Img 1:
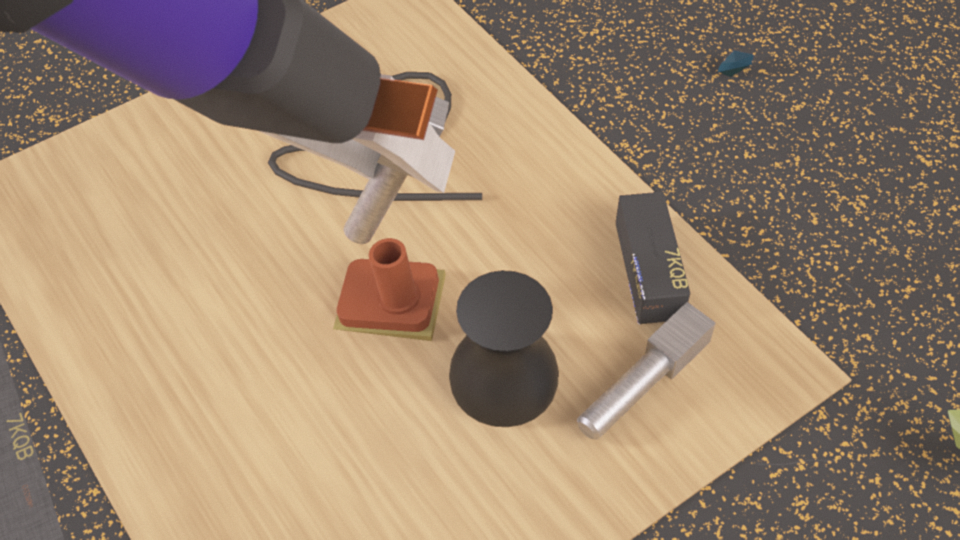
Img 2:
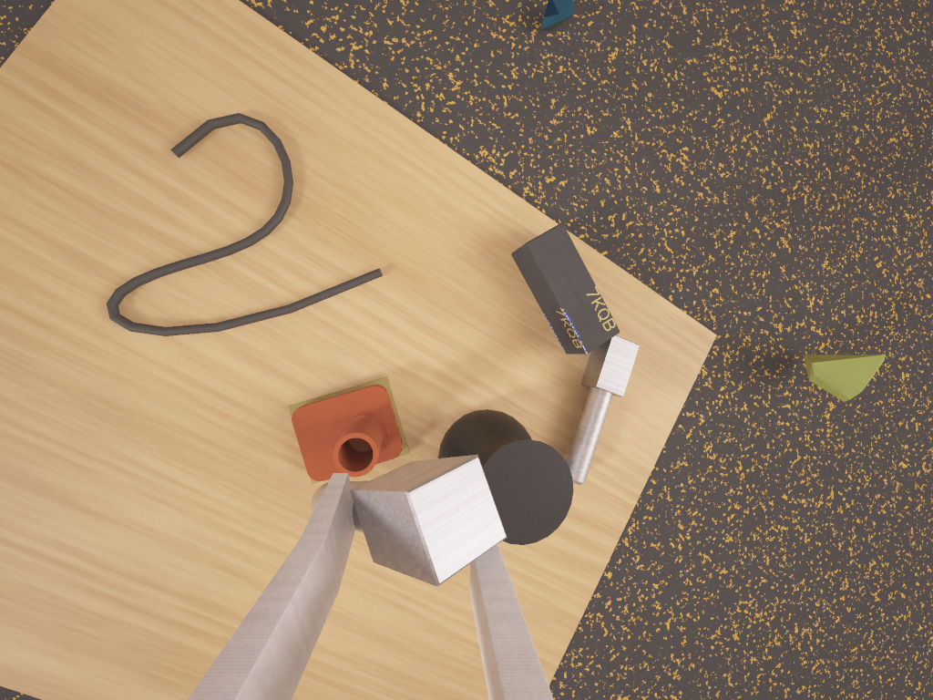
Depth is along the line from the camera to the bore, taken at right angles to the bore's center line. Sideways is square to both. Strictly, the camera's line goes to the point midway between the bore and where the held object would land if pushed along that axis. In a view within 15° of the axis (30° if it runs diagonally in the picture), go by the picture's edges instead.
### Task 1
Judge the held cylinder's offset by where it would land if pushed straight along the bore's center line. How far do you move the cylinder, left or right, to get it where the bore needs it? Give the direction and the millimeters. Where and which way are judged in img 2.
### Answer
1 mm right
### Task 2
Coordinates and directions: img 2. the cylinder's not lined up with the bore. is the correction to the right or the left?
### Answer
to the right
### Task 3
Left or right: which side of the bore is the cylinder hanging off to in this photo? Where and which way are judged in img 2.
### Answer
left
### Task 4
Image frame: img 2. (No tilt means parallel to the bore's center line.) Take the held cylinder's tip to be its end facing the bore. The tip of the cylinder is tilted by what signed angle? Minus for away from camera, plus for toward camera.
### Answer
-26°
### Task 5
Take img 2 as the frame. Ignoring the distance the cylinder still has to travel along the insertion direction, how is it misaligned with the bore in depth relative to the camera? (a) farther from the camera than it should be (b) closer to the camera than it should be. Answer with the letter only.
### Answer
a
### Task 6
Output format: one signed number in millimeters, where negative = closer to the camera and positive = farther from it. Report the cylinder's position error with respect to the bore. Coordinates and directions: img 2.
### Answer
13
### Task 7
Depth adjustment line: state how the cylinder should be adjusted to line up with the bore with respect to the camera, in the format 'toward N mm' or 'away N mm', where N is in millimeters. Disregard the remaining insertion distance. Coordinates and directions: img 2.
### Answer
toward 13 mm
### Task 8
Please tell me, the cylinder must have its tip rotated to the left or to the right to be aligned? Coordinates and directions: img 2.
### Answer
To the right.
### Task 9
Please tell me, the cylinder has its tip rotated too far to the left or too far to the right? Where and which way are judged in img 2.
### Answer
Too far to the left.
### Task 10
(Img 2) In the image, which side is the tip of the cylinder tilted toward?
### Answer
Left
